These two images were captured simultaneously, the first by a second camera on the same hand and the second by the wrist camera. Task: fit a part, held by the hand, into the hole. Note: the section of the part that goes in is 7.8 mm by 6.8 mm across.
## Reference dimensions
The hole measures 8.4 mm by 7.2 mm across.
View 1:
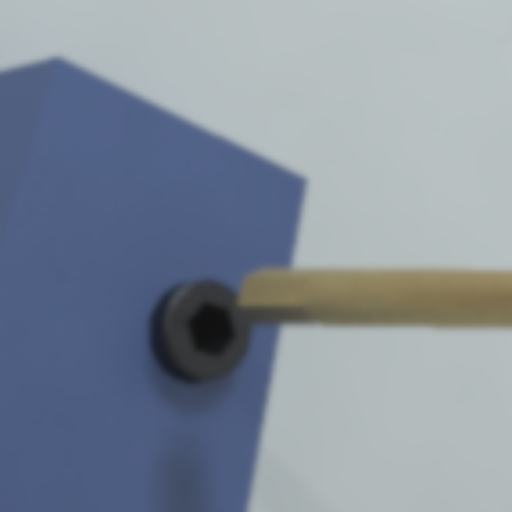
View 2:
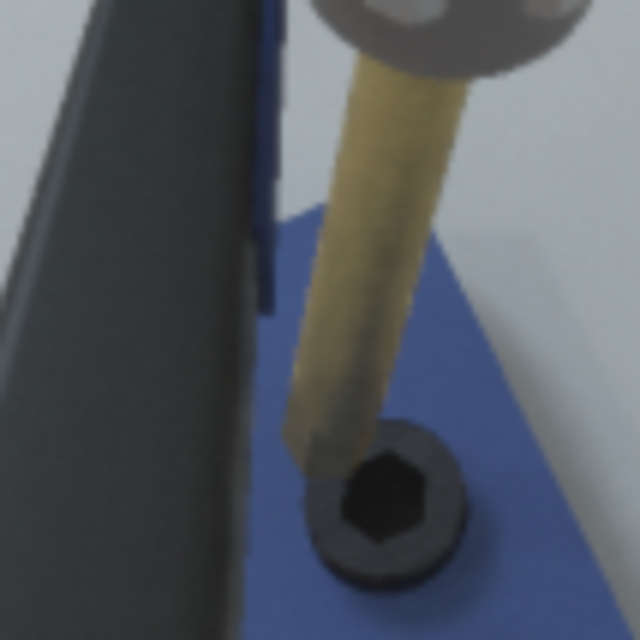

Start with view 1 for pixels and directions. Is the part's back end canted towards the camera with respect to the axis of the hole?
No

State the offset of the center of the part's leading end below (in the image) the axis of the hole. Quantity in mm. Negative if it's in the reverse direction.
-3.4

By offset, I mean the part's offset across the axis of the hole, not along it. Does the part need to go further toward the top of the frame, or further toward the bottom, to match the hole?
Further toward the bottom

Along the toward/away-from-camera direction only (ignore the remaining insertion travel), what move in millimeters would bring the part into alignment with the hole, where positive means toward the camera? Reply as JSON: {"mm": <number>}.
{"mm": -2.0}

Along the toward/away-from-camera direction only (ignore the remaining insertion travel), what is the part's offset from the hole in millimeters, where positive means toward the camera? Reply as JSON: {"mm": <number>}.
{"mm": 2.0}

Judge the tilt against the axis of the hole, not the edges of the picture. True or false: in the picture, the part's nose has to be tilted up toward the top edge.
False
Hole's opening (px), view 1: (212, 329)
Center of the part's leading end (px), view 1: (254, 296)
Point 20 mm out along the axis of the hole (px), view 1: (333, 307)
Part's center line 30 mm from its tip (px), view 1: (464, 298)
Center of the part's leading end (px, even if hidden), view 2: (326, 439)
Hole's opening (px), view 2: (383, 496)
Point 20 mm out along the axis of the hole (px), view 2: (359, 391)
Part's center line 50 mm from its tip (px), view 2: (393, 154)
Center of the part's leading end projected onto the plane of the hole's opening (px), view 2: (339, 489)
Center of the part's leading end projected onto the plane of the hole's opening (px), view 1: (195, 307)

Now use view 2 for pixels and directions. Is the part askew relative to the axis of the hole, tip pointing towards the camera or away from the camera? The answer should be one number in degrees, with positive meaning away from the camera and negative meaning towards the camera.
+5
